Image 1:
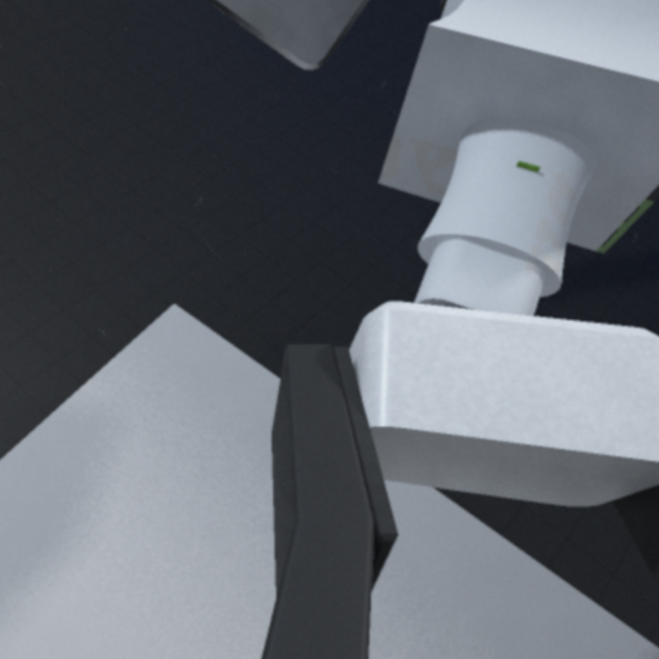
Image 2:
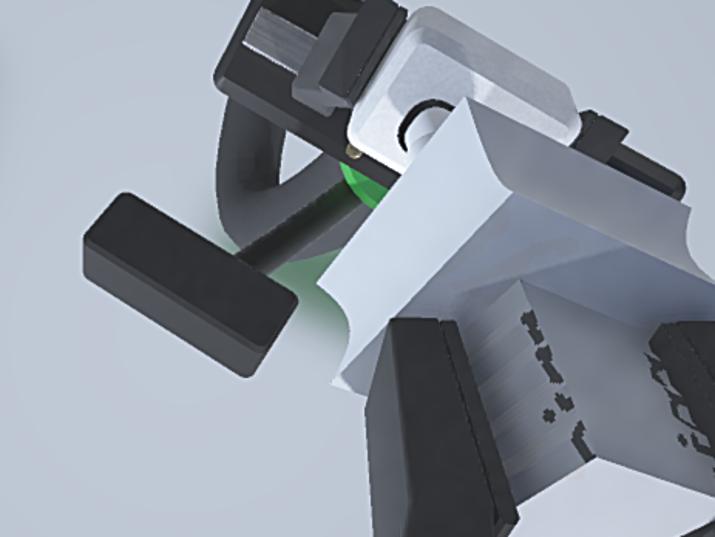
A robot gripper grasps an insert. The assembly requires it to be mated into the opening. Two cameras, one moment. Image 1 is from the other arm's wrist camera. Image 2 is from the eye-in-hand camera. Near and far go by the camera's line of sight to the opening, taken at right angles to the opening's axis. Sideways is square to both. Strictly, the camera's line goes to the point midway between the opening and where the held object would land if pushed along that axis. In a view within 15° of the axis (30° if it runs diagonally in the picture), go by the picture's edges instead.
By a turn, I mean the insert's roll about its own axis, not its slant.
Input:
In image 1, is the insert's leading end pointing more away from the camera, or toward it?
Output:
Toward
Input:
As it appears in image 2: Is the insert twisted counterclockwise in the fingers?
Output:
No
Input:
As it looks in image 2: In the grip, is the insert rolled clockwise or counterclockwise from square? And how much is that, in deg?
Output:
Clockwise, 25 degrees
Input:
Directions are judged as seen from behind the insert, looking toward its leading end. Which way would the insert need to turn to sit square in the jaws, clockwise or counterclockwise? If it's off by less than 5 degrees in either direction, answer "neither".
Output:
Counterclockwise
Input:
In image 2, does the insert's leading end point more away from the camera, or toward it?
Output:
Away
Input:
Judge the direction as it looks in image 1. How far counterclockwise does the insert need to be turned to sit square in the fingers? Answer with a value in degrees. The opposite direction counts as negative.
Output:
-25
